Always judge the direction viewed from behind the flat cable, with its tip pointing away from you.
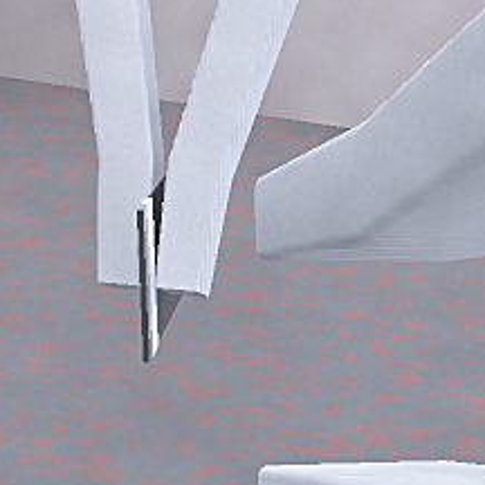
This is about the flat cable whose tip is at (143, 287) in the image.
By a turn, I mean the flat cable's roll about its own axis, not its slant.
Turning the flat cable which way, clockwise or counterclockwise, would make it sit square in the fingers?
counterclockwise
